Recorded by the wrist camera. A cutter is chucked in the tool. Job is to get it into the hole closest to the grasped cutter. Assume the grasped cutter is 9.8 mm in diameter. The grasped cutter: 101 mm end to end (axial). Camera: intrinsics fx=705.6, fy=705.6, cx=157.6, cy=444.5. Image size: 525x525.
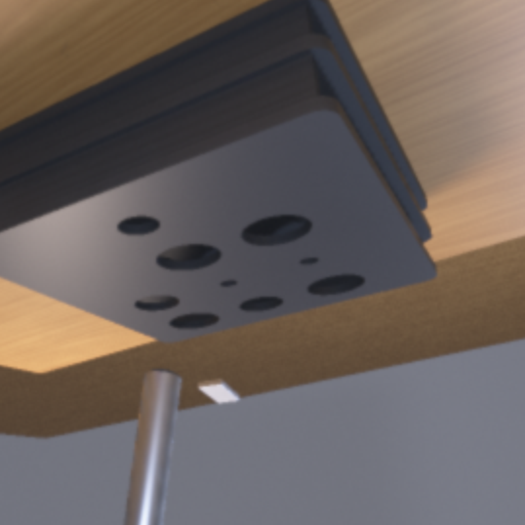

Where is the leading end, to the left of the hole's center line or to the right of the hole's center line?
Right

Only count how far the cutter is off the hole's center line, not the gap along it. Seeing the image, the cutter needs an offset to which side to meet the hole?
The left

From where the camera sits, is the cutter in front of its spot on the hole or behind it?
behind

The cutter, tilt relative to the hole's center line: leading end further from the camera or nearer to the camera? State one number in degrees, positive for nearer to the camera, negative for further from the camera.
-4

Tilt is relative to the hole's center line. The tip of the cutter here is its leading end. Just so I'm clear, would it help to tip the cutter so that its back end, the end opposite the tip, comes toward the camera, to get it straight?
No

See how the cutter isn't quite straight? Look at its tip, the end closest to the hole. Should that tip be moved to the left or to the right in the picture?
Left
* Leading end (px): (163, 373)
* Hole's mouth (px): (138, 226)
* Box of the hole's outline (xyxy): [116, 215, 160, 235]
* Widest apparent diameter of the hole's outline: 43 px
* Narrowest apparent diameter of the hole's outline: 19 px
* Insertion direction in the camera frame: [-0.08, -0.99, 0.14]
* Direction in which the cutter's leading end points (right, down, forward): [0.13, -0.97, 0.19]
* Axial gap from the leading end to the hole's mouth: 39.5 mm
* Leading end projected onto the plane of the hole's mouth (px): (152, 232)
